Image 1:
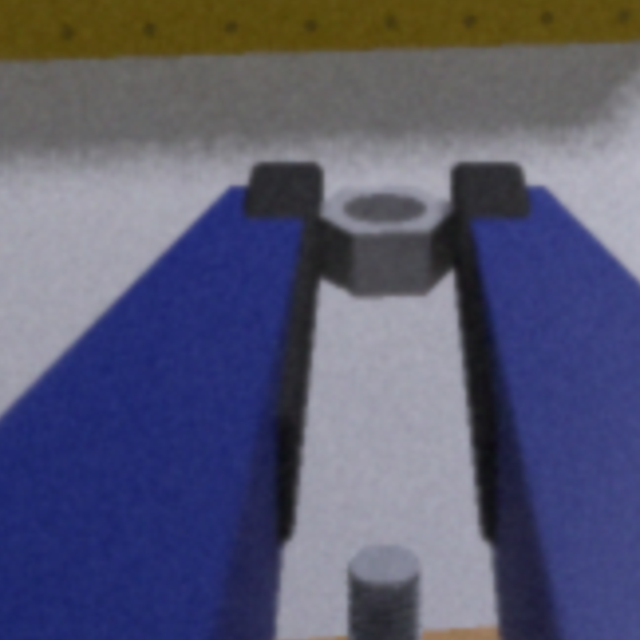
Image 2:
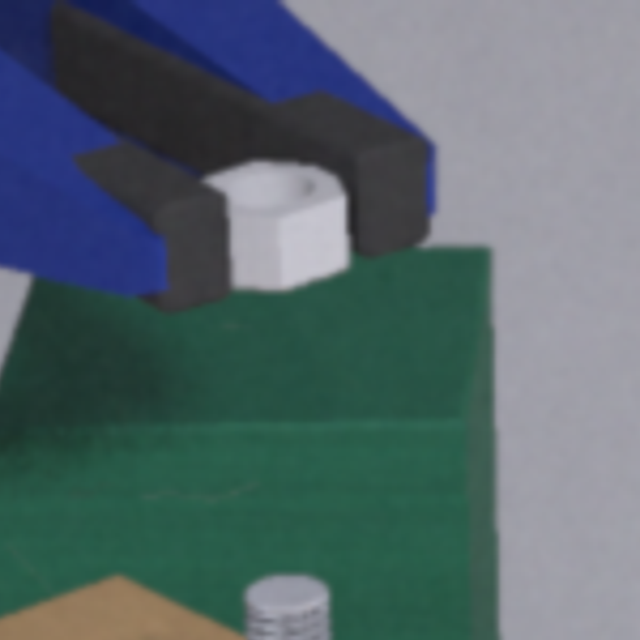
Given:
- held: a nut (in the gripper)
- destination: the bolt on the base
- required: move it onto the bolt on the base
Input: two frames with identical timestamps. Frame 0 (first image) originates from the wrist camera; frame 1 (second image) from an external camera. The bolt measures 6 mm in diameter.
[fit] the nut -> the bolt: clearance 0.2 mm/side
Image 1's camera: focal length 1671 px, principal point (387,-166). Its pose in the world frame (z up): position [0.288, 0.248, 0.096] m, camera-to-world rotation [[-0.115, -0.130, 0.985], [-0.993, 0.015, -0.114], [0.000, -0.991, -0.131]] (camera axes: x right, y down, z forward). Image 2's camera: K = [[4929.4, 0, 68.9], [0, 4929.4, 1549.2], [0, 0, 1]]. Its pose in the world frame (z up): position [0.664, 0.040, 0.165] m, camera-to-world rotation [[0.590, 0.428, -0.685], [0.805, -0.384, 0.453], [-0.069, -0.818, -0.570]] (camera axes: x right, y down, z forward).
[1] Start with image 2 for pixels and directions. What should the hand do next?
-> It's lined up and straight, so guide it straight on.
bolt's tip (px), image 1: (384,563)
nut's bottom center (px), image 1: (384,272)
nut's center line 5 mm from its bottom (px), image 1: (384,209)
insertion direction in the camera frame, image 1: [0.00, 0.99, 0.13]
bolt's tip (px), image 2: (286,591)
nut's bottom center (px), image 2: (270,263)
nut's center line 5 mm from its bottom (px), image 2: (267,191)
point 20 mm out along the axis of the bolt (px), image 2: (273,316)
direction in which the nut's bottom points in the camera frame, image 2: [0.07, 0.82, 0.57]
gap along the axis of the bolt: 23.6 mm
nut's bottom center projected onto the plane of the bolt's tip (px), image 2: (286,591)
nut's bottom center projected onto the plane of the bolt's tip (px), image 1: (384,563)

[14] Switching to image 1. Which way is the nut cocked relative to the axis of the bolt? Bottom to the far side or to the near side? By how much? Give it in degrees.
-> 0.1° to the far side
